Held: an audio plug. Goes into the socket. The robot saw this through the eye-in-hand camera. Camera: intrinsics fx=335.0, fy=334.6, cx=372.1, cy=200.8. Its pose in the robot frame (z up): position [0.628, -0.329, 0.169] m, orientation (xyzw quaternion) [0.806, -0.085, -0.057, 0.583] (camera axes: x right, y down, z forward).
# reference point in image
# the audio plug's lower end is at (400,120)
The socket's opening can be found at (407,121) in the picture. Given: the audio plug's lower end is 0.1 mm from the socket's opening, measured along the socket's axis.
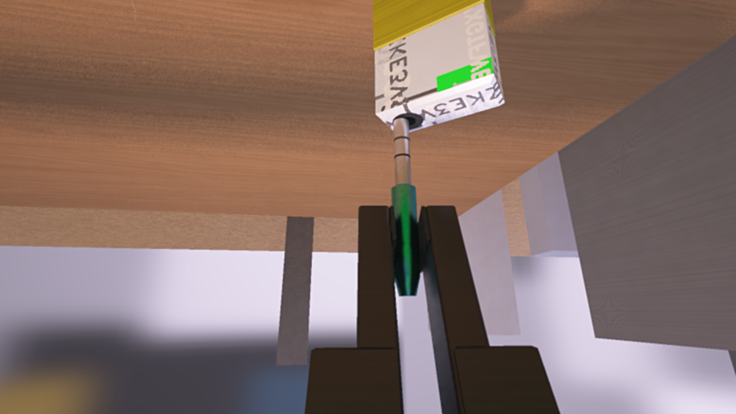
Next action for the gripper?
Shift the audio plug 2.9 mm right and 1.2 mm to the far side. Then slide it straight in.
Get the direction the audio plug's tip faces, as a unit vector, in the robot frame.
[0.00, 0.00, -1.00]
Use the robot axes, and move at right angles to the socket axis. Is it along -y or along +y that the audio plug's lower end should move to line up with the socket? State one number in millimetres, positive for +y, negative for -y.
-1.5
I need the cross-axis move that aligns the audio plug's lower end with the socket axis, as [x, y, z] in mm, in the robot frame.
[2.7, -1.5, 0.0]
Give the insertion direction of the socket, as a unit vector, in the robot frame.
[0.00, 0.00, -1.00]
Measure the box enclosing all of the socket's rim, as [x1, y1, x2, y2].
[399, 116, 416, 125]
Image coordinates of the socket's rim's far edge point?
(408,125)
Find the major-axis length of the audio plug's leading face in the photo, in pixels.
11 px
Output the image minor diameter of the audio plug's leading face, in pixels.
6 px
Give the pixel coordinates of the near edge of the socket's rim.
(407,116)
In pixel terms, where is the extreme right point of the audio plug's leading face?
(406,120)
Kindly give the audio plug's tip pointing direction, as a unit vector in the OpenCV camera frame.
[-0.01, -0.95, 0.31]
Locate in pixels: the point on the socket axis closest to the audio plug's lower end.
(407,121)
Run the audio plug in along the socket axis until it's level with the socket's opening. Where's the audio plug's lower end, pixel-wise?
(400,120)
